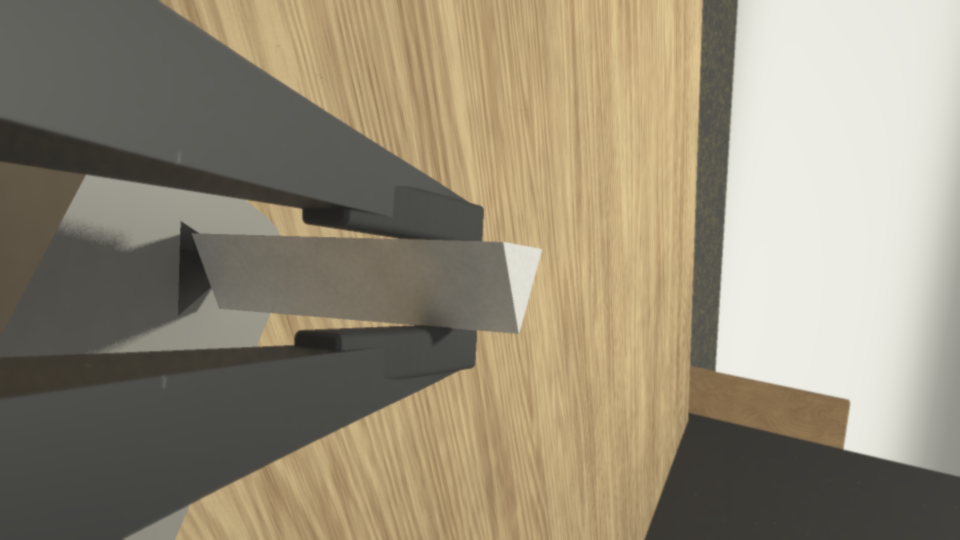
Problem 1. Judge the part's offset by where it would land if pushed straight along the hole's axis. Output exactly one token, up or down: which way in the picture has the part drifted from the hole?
up
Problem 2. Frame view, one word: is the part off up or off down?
up
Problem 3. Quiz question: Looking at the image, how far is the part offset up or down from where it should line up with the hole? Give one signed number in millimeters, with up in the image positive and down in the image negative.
+2 mm
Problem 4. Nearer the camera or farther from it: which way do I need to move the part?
Nearer the camera.
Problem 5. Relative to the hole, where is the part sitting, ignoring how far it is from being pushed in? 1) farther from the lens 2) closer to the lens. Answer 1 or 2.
1
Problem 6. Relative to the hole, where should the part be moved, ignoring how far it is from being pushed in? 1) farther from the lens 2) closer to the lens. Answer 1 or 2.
2
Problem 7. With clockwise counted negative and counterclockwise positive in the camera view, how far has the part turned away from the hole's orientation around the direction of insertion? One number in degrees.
+21°
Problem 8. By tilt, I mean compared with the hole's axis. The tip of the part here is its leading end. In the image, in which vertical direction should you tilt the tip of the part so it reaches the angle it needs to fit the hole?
Up
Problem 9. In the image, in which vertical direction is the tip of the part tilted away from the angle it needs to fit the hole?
Down
